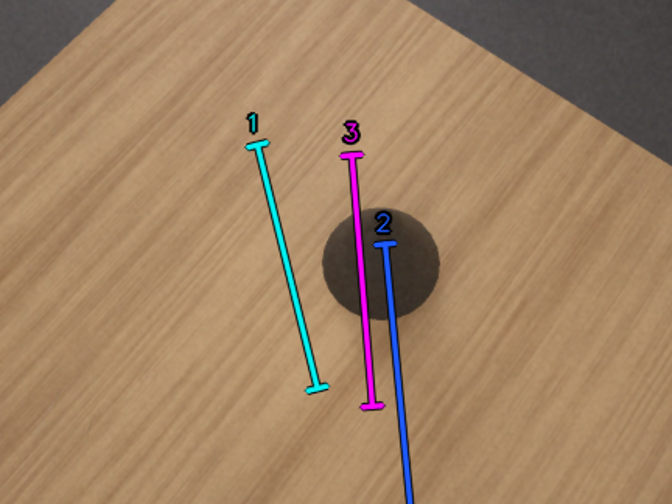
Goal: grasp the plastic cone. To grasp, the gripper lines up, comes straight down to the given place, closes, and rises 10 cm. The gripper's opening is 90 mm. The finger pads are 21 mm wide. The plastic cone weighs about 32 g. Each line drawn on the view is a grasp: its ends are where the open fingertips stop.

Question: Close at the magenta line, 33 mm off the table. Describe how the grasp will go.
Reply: It's held firmly, and lifts cleanly.
